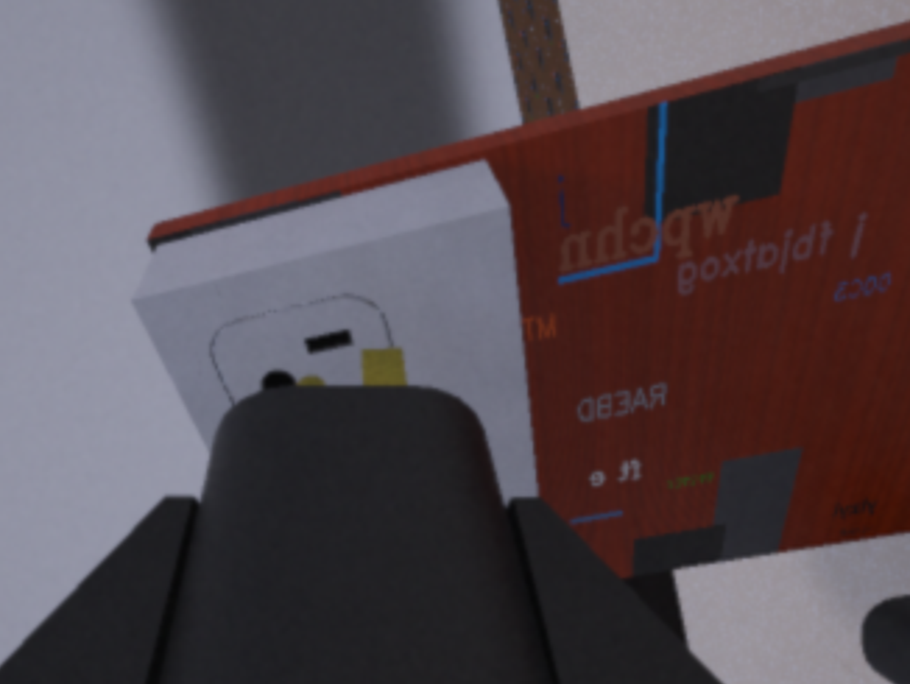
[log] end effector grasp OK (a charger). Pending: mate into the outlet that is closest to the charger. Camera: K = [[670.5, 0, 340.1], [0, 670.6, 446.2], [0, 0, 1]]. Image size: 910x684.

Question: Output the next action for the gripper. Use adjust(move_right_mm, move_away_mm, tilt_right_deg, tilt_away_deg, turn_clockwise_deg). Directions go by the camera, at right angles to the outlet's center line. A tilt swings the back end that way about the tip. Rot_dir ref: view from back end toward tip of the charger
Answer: adjust(-6.4, 5.9, 0, 0, -14)

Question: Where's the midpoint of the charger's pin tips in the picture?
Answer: [348, 385]

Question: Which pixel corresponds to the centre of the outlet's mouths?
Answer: [310, 378]

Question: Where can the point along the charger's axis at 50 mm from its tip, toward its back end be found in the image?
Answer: [353, 663]

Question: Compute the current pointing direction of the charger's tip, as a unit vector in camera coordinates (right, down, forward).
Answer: [0.00, -0.65, 0.76]

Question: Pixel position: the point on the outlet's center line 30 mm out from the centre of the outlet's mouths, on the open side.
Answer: [303, 496]

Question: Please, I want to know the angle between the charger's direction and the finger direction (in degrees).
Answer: 19°

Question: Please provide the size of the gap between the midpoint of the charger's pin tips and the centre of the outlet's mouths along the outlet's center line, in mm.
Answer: 10 mm

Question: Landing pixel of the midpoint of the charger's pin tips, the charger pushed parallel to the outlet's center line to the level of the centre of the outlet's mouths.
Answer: [347, 350]

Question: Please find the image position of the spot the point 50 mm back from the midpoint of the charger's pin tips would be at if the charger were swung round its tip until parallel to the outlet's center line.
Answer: [353, 663]
